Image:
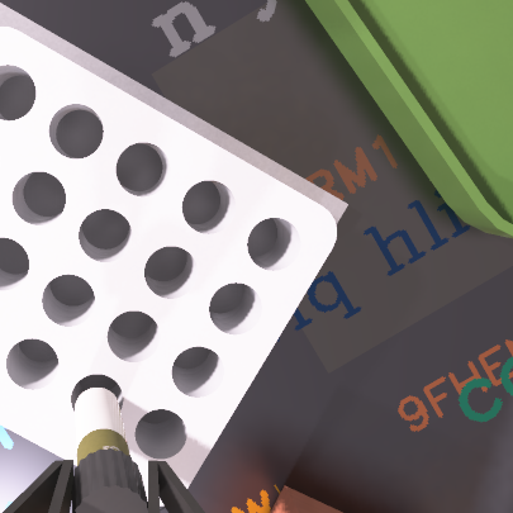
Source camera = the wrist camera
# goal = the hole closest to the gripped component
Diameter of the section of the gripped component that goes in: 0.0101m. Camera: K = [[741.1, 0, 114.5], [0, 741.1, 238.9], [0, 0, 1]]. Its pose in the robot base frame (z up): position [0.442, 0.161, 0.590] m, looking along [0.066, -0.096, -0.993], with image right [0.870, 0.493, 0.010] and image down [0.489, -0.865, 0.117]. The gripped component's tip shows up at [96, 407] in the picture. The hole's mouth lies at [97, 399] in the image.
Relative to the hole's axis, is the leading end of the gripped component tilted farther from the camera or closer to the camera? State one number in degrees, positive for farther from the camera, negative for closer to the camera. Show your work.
If it were straight, the gripped component would be seen about 19° from end-on
It's seen about 21° from end-on
Its tail end leans 21 - 19 = 2° farther from the camera, so its leading end points closer to the camera
So: -2
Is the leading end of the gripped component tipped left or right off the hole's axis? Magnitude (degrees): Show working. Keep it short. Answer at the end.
Leading end at [96, 407]
30 mm back along its center line: [104, 464]
If it were straight, that would be at [94, 461]
The difference has a component of 10.0 px right
At about 5.31 px/mm, that's 10.0 / 5.31 = 1.9 mm
Its tail end leans asin(1.9 / 30) = 4° that way, so its leading end points left
So: left, 4°
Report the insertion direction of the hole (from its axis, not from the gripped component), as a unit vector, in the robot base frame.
[0.00, 0.00, -1.00]
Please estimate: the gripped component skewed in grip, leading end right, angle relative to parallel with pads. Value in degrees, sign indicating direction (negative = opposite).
-6
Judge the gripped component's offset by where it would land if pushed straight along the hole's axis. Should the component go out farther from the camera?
No
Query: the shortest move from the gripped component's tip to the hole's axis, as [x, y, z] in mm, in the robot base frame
[-0.8, 1.5, 0.0]
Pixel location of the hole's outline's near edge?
[98, 374]
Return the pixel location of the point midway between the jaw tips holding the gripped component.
[110, 476]
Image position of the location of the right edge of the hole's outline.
[123, 400]
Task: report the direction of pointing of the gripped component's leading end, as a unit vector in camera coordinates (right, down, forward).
[-0.07, -0.14, 0.99]
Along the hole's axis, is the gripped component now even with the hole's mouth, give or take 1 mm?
yes
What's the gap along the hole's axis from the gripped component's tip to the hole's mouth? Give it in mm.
0.4 mm
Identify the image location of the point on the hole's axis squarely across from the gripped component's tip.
[97, 400]
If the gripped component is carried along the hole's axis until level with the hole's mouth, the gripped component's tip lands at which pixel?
[96, 406]
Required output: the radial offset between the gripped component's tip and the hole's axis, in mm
1.6 mm
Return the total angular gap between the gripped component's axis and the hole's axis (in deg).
4°
